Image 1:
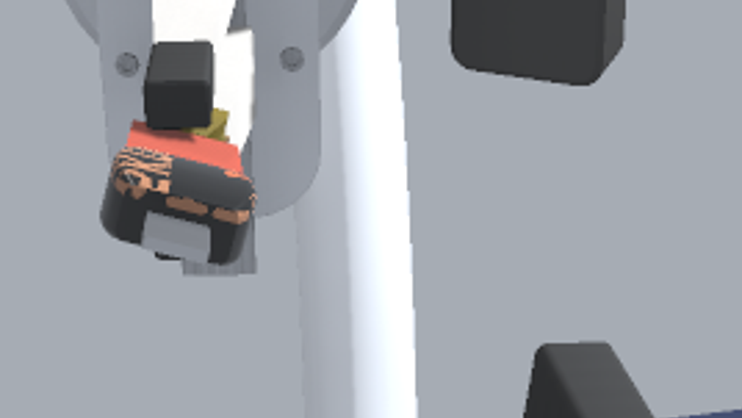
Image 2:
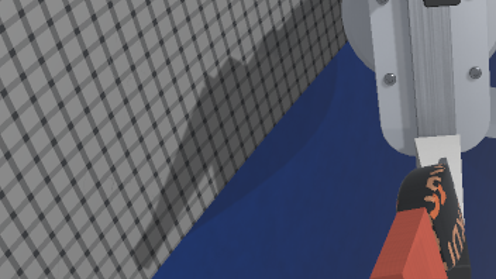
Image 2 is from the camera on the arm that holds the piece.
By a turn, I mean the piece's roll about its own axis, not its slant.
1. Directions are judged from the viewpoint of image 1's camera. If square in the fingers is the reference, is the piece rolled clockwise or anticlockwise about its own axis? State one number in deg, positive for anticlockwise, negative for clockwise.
-17

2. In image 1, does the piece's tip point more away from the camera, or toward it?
Toward
